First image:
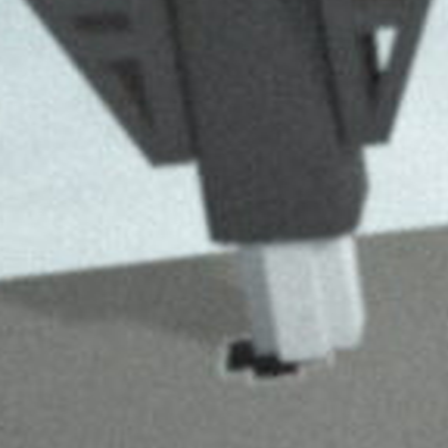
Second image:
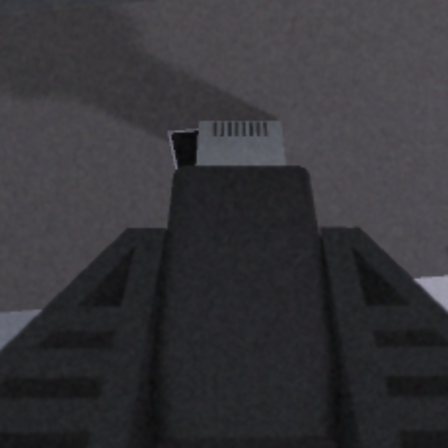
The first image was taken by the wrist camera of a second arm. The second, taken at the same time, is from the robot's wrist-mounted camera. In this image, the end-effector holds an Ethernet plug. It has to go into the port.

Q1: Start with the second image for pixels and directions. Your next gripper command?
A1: Tilt the Ethernet plug's back end 4° away from the camera, pivoting on its tip. Roll it 6° counterclockwise, as seen from its back end. Shift the Ethernet plug 3.6 mm left and 1.9 mm away from the camera. Then slide it straight in.
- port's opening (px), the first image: (277, 351)
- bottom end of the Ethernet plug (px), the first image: (310, 337)
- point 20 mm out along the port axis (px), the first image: (249, 194)
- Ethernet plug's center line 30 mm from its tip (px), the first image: (270, 89)
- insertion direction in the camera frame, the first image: [0.16, 0.89, 0.43]
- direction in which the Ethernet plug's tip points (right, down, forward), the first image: [0.15, 0.92, 0.37]
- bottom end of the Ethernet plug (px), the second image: (239, 139)
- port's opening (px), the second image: (215, 147)
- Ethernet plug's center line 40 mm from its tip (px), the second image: (244, 378)
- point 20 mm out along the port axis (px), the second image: (213, 252)
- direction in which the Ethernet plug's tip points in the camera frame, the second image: [-0.02, -0.52, 0.86]
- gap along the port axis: 0.4 mm
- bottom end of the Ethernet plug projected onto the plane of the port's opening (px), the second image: (239, 137)
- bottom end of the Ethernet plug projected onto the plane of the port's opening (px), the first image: (310, 340)
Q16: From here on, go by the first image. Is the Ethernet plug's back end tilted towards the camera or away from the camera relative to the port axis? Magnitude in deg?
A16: away, 4°
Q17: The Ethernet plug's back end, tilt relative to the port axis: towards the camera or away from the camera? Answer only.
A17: away
